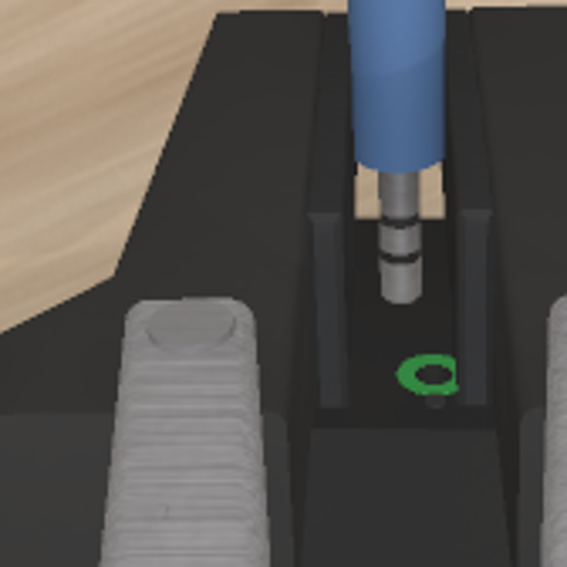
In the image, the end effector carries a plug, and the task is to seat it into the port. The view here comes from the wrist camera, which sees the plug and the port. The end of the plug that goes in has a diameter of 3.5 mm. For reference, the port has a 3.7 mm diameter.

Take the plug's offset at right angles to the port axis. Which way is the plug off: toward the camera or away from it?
Toward the camera, 10.5 mm.

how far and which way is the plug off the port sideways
3.1 mm left

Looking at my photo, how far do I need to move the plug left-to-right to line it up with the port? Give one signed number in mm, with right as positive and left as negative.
+3.1 mm

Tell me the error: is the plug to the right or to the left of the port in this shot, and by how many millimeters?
To the left, 3.1 millimeters
